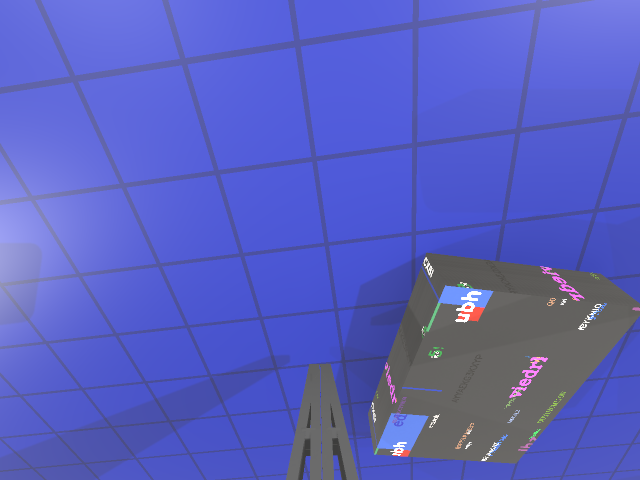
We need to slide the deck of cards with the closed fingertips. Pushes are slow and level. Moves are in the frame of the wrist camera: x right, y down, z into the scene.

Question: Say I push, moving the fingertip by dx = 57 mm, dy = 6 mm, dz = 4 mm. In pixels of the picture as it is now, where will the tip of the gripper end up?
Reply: [467, 378]

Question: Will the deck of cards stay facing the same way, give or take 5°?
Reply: Yes.
